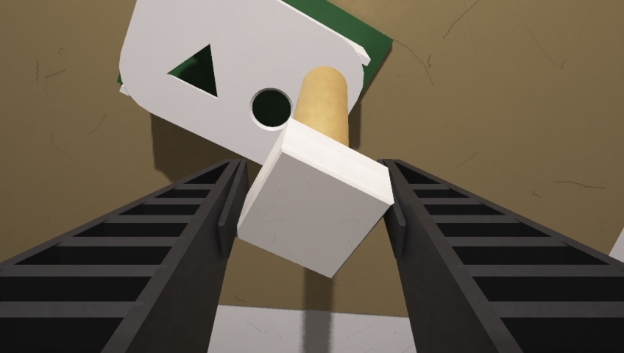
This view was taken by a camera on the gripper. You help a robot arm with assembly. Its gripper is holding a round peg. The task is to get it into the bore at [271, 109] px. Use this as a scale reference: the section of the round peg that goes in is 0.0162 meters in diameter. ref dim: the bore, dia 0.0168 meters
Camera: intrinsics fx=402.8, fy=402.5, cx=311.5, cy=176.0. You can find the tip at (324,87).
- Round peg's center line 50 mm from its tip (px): (316,156)
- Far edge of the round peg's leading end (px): (321,102)
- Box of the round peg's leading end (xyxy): [307, 70, 341, 103]
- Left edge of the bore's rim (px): (251,107)
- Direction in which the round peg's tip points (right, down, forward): [0.07, -0.53, 0.84]
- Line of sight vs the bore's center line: 18.8 deg
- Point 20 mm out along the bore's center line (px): (266,126)
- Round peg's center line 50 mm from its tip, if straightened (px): (330,140)
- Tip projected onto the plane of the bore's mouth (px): (322,71)

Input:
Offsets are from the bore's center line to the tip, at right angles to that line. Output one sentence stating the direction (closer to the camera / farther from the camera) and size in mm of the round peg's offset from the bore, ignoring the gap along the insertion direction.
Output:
The round peg is 19 mm closer to the camera.

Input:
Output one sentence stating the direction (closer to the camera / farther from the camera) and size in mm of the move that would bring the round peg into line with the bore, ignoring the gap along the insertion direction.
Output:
Move it 19 mm farther from the camera.

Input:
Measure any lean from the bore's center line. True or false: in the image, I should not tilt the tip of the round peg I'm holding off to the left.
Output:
False

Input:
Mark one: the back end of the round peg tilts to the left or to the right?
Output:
left

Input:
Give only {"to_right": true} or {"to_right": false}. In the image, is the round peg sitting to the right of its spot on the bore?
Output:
{"to_right": true}

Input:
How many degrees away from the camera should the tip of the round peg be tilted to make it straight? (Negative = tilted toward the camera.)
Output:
5.4°
